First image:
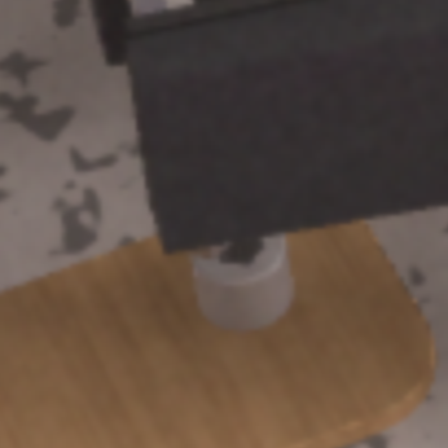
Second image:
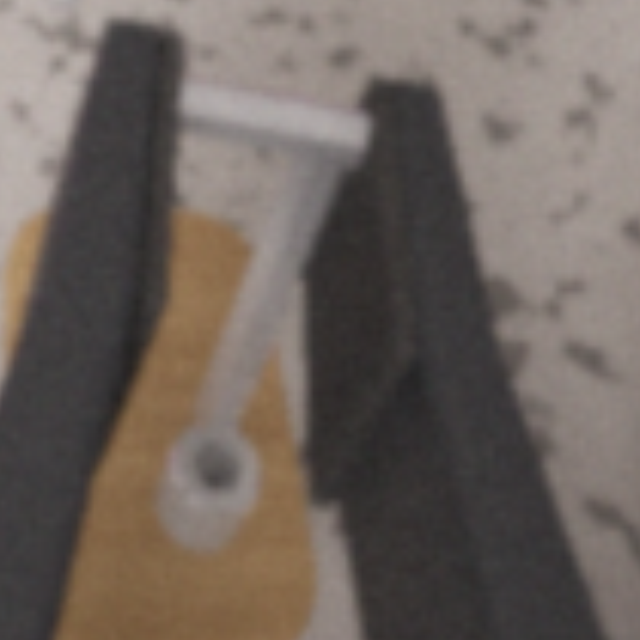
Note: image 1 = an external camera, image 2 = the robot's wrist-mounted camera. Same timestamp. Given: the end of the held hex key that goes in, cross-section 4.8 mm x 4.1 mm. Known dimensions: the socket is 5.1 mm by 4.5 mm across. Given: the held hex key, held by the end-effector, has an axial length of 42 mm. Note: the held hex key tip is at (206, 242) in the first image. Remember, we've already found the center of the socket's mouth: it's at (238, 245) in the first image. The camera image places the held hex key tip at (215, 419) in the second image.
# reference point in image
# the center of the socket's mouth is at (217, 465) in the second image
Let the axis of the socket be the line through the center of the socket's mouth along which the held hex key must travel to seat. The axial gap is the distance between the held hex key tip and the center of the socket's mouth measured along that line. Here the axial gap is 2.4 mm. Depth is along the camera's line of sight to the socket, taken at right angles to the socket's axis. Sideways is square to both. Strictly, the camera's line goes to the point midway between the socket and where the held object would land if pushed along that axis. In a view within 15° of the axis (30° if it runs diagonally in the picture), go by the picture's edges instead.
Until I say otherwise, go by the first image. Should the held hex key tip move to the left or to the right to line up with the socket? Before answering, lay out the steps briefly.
Leading end at (206, 242), socket at (238, 245)
Gap along the axis ≈ 2.4 mm
Pushed straight in, it lands at (209, 260)
Its miss has a component of 30.6 px to the left
Scale that way ≈ 11.12 px/mm
Offset = 30.6 / 11.12 = 2.8 mm
Answer: Right

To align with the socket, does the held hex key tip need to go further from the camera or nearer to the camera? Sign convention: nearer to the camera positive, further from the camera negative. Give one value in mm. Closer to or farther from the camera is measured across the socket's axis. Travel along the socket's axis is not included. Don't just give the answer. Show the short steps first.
The first image: leading end at (206, 242), socket at (238, 245)
The second image: leading end at (215, 419), socket at (217, 465)
Let g be the gap along the axis, d the offset away from the first image's camera, and s the offset to the right in the first image
s ≈ -2.8 mm
In the first image it looks 0.7 mm out along the axis: 0.67 g + 0.74 d = 0.7
In the second image it looks -1.9 mm across the axis (right is positive): 0.96 d + 0.28 s = -1.9
Solving: g = 2.3 mm, d = -1.2 mm
Answer: -1.2
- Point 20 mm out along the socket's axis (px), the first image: (215, 90)
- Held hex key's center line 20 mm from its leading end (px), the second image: (271, 283)
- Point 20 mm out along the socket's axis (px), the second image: (276, 339)
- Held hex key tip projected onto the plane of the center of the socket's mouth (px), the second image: (209, 433)
